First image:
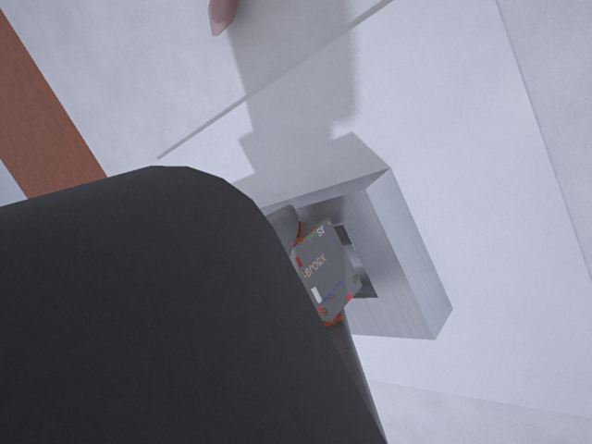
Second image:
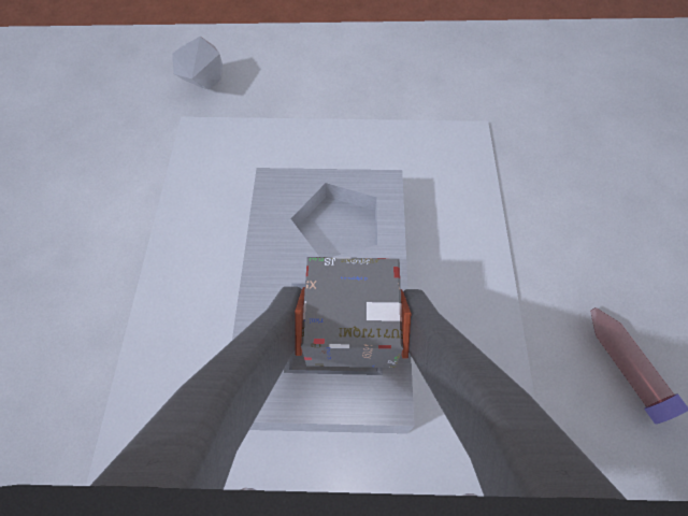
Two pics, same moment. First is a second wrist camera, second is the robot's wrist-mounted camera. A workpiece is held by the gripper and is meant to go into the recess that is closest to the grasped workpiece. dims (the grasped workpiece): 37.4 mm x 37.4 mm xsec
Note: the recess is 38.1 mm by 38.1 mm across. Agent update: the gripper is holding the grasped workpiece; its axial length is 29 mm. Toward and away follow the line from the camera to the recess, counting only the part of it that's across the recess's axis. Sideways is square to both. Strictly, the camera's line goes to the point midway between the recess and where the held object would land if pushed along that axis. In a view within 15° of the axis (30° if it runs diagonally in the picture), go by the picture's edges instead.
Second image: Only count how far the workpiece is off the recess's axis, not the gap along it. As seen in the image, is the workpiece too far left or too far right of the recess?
Too far right
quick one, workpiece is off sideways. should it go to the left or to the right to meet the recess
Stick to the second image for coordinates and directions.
to the left
